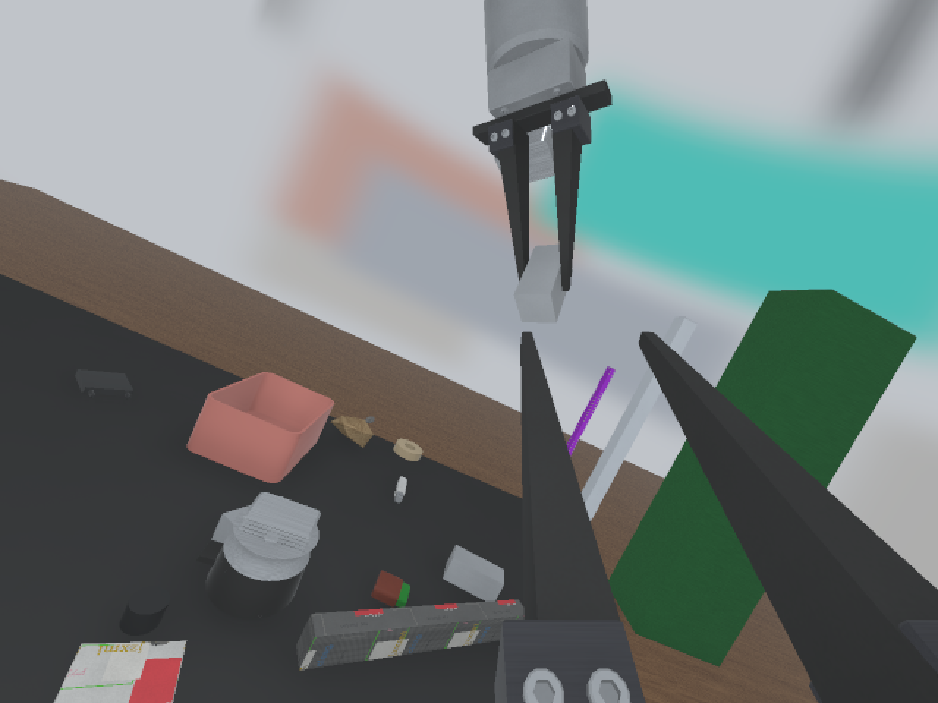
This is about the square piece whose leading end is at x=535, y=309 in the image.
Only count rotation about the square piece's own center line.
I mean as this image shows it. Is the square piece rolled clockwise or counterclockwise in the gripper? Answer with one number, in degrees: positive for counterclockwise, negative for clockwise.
-5
